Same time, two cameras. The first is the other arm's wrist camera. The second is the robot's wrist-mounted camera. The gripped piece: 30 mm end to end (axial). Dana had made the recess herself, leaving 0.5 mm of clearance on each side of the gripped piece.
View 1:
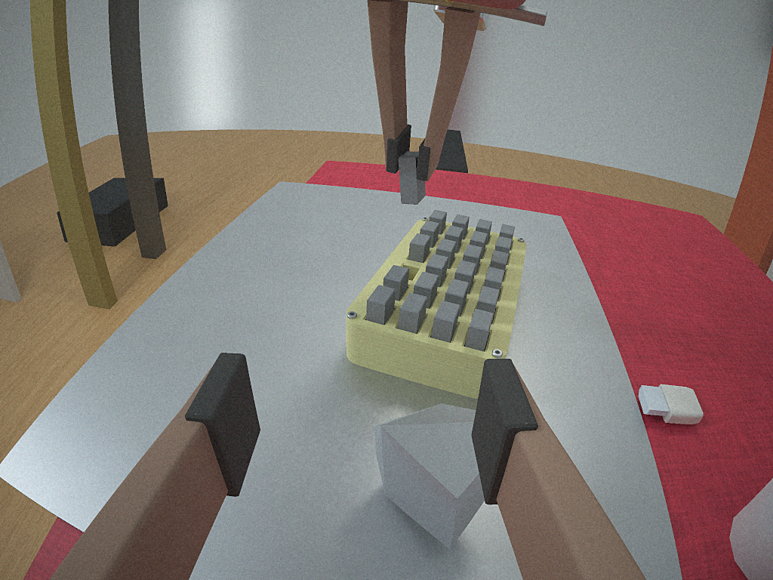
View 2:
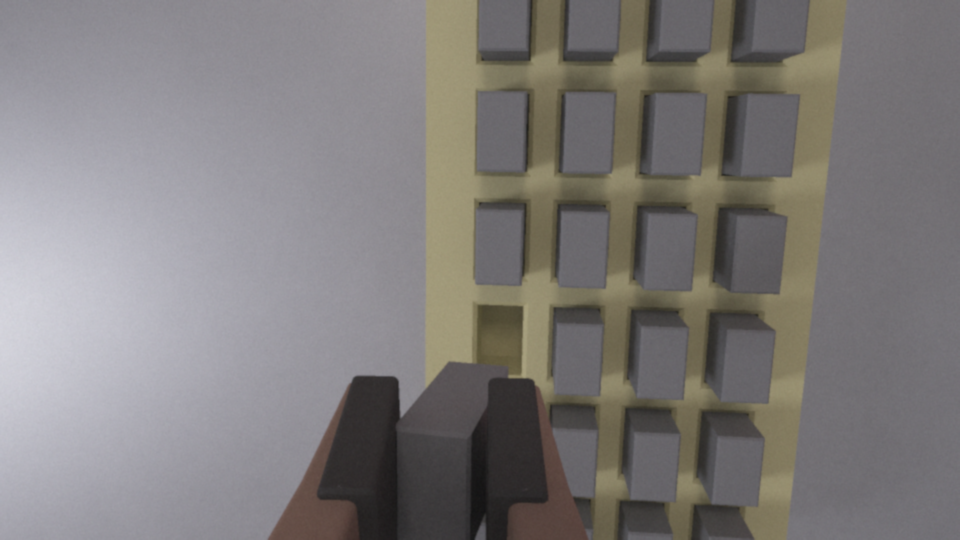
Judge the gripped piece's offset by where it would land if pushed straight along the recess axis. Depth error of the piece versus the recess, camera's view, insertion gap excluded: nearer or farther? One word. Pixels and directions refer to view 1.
farther
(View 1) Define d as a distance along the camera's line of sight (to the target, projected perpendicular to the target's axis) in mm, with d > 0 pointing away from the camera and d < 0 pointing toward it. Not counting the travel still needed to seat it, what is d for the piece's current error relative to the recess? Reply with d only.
3
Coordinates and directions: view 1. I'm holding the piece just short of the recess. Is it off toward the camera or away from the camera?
It's off away from the camera.
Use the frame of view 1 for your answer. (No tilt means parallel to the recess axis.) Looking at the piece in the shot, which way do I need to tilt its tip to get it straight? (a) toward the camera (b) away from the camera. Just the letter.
b
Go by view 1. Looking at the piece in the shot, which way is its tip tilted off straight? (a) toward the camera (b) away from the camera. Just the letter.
a
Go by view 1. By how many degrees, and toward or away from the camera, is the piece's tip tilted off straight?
2.2 degrees, toward the camera.
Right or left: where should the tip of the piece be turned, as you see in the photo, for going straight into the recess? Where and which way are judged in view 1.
left
